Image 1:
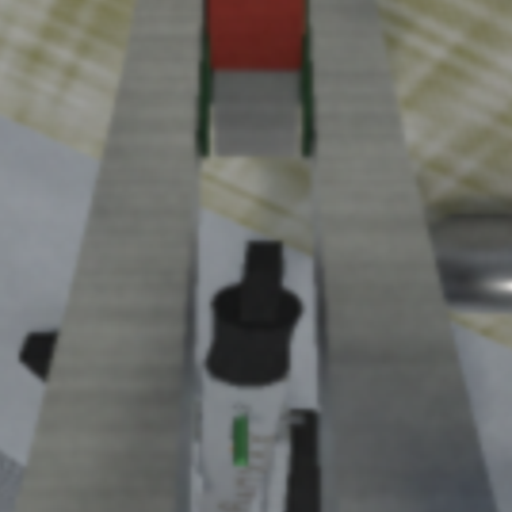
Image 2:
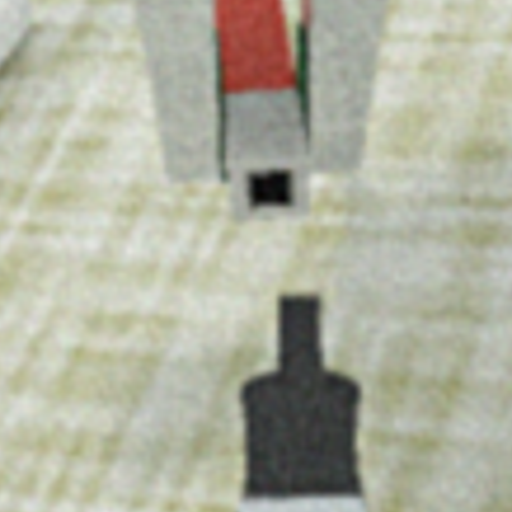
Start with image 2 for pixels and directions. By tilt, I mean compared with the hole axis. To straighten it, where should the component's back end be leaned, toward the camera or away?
It should be leaned toward the camera.
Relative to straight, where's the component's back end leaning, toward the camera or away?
It's leaning away from the camera.
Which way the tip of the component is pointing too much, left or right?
It points too much to the right.
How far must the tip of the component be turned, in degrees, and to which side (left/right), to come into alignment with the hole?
5 degrees, left
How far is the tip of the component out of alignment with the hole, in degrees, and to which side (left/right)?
5 degrees, right
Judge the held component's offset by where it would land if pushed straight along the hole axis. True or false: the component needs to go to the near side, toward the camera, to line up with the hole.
False
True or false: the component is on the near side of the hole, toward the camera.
True
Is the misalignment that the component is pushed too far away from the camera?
No
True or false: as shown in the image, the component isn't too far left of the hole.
True
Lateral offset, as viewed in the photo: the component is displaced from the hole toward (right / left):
Right
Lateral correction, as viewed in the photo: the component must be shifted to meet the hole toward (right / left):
Left
